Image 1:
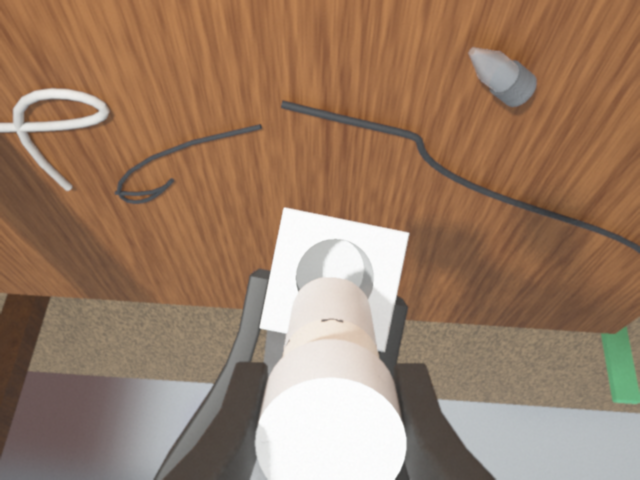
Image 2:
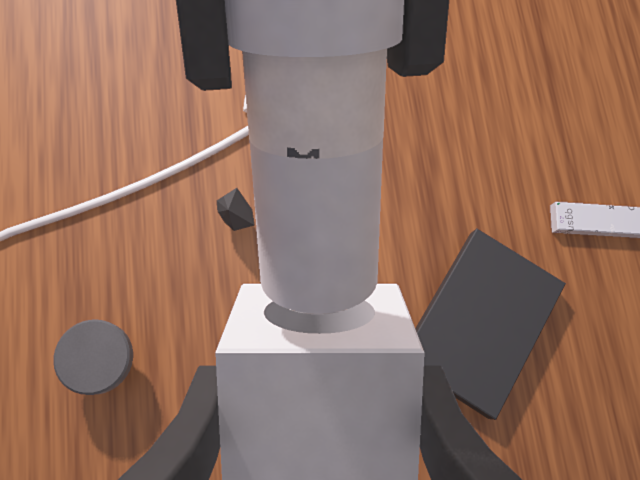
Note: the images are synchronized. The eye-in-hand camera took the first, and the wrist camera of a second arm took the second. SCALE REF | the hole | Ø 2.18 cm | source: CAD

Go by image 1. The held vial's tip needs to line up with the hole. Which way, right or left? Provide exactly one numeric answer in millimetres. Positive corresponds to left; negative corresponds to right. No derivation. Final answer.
-1.7
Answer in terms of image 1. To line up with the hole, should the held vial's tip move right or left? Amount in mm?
right, 1.7 mm
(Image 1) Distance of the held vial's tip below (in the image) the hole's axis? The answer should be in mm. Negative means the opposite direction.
+8.3
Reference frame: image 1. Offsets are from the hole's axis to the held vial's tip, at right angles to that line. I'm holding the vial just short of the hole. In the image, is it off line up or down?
down
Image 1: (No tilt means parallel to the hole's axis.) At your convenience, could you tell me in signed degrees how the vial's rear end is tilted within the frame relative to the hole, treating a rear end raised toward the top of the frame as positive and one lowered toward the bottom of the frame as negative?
-14°
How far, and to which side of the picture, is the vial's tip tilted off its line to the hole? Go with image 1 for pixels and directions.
4° to the right
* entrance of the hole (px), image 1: (334, 277)
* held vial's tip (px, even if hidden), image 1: (330, 313)
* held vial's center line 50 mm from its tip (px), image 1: (330, 424)
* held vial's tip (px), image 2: (319, 282)
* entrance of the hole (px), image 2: (319, 310)
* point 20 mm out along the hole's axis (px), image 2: (319, 210)
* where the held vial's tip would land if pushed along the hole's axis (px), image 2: (319, 328)
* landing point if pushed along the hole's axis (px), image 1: (328, 308)
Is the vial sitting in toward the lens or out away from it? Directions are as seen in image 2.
in
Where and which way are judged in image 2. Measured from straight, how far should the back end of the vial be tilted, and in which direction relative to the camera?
14°, away from the camera
